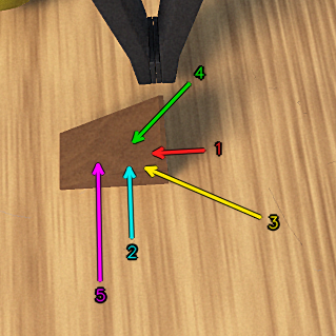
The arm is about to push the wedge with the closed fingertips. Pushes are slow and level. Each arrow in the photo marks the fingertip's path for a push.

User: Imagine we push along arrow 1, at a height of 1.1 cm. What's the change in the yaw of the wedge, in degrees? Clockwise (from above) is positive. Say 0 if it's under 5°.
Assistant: 0
